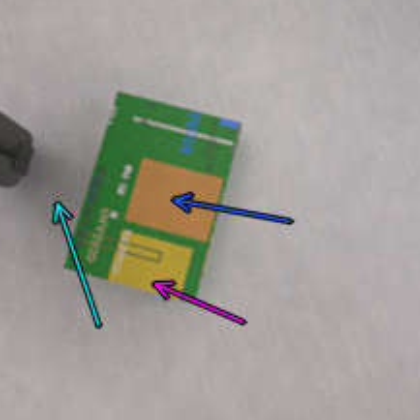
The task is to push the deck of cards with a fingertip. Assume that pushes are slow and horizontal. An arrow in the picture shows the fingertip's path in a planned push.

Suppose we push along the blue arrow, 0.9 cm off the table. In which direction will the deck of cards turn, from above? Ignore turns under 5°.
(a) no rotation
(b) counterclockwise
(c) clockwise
a
